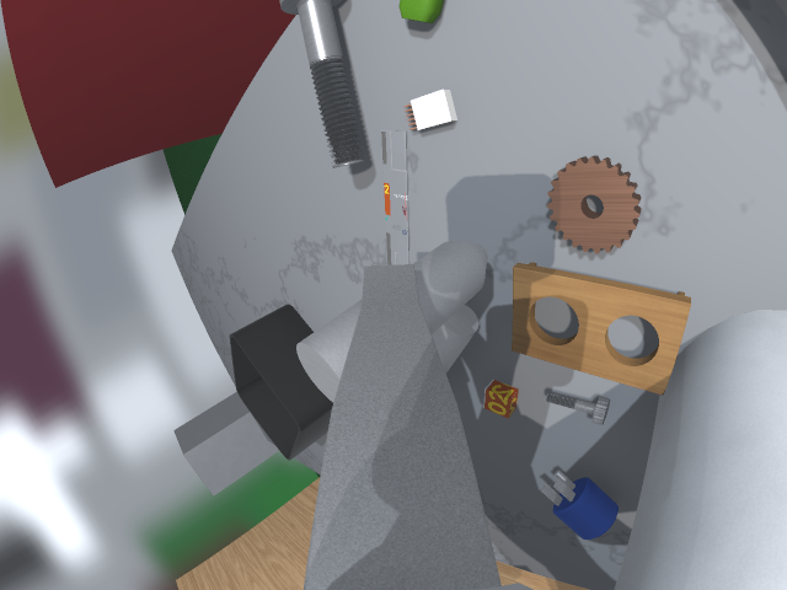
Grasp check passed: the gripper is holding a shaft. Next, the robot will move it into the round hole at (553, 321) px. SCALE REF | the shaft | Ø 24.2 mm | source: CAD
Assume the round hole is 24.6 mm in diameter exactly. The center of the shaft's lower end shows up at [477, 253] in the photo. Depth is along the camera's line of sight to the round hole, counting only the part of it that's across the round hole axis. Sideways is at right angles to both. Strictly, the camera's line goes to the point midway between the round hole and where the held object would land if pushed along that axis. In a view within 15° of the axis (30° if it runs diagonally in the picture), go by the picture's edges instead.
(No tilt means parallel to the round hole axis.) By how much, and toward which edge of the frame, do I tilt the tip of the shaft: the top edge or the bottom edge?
2° toward the bottom edge
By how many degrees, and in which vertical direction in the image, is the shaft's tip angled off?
2° up
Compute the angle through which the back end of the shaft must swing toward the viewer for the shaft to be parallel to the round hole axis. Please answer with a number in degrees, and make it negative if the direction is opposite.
6
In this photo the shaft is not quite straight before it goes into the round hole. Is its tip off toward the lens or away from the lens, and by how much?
Toward the lens, 6°
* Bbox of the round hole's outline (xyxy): [529, 297, 578, 345]
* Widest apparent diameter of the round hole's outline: 53 px
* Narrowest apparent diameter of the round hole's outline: 44 px
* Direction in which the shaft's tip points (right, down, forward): [0.67, -0.49, 0.55]
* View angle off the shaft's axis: 42°
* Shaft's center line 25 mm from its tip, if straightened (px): [444, 275]
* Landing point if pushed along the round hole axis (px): [489, 246]
